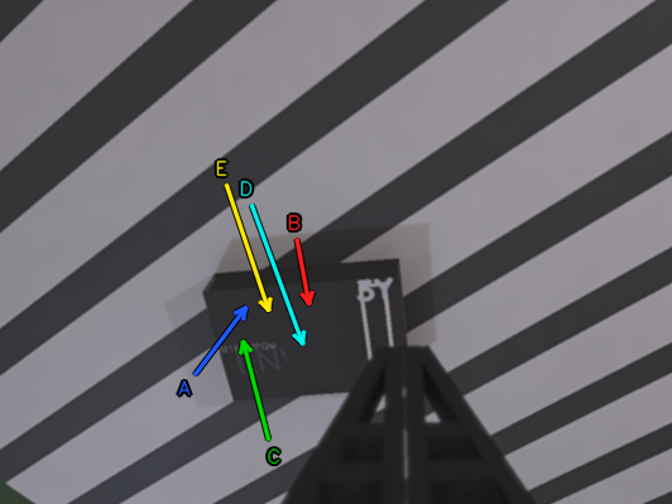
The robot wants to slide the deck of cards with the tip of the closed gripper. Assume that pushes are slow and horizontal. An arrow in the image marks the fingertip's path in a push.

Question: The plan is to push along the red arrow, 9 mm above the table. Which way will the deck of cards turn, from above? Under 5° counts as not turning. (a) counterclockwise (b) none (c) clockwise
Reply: b
